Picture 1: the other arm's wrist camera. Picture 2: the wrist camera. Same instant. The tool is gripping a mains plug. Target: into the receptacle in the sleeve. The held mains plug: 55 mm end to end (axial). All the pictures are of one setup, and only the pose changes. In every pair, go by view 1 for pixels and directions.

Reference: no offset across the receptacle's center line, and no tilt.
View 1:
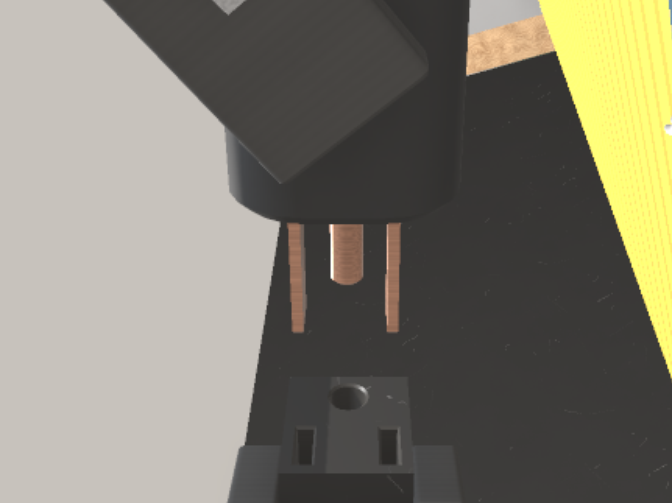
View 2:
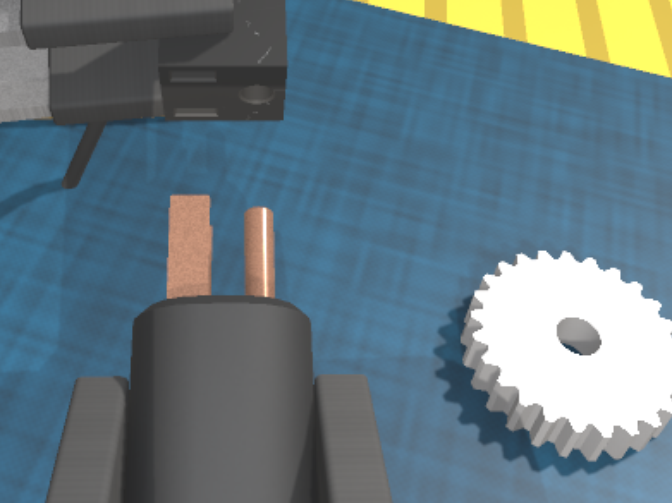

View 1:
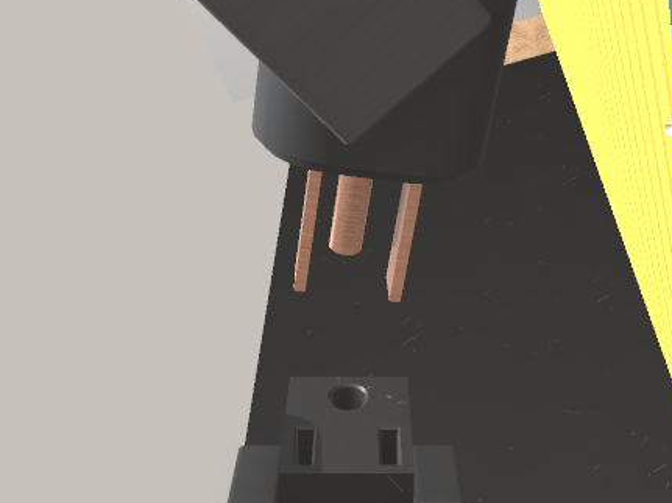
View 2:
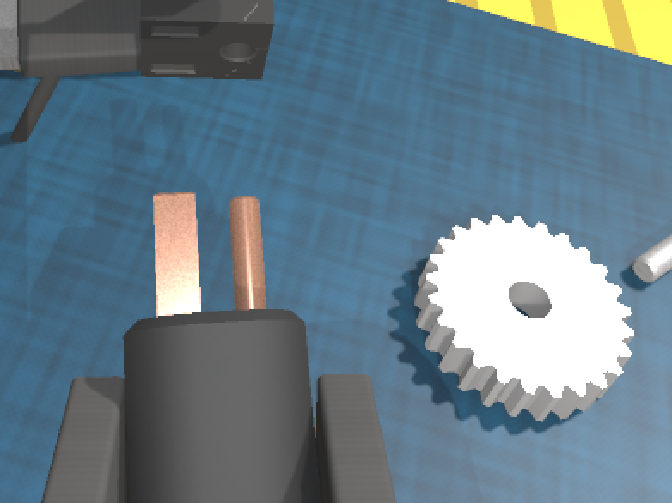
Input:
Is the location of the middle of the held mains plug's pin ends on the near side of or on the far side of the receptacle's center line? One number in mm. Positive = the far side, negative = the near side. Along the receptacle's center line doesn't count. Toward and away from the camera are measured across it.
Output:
+0.3
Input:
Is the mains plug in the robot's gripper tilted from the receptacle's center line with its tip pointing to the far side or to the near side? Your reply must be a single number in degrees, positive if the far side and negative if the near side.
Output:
-3
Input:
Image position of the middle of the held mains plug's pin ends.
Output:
[345, 268]
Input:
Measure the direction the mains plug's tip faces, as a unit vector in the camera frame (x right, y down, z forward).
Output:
[-0.15, 0.92, 0.37]

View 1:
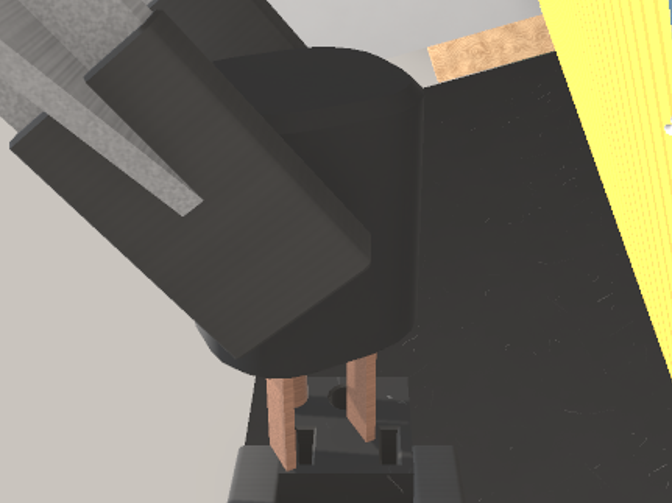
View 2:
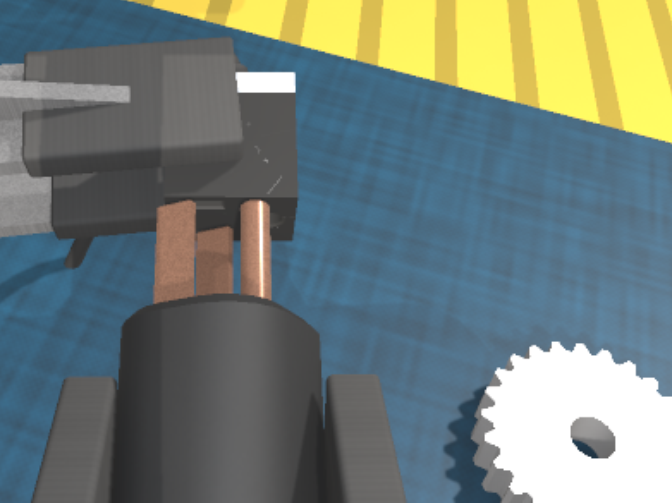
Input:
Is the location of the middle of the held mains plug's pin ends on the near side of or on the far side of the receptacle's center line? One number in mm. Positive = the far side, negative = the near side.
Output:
-1.0
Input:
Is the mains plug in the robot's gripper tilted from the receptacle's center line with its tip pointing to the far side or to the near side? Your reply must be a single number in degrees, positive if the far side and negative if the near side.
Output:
-1
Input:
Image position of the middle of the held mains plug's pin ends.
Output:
[308, 422]
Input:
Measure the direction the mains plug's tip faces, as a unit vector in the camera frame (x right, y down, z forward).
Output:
[0.00, 0.91, 0.42]
